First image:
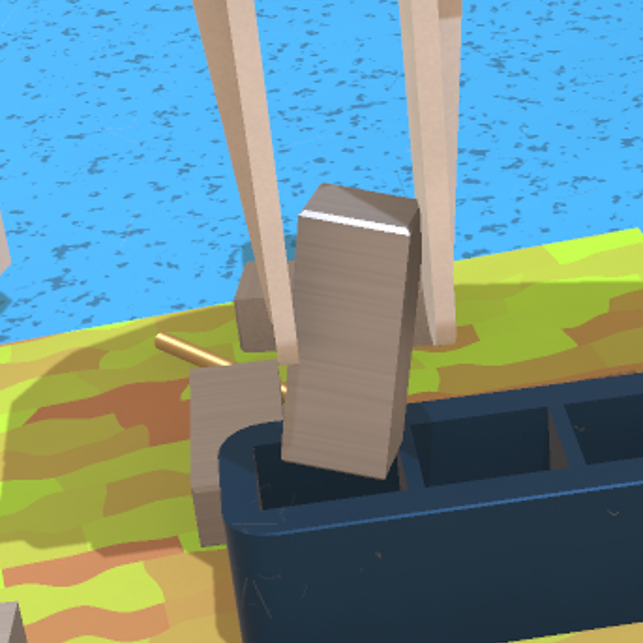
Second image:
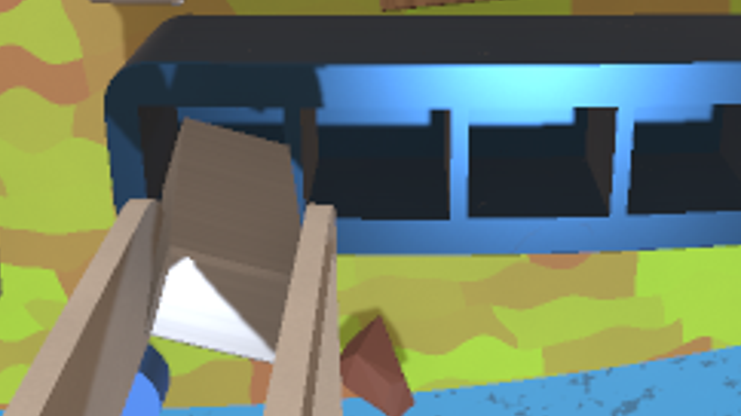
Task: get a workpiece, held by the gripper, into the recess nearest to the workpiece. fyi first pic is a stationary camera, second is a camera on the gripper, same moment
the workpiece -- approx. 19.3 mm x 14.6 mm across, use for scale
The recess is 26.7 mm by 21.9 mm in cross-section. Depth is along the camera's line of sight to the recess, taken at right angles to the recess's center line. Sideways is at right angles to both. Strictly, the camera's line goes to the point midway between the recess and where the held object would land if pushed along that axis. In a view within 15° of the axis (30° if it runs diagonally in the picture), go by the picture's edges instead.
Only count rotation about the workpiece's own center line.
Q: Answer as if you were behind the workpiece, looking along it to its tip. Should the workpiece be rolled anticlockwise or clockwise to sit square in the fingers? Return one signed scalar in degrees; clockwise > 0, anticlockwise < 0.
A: -19.3

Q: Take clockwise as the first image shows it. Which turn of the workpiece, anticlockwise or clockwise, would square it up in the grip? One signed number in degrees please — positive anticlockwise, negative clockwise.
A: 19.3
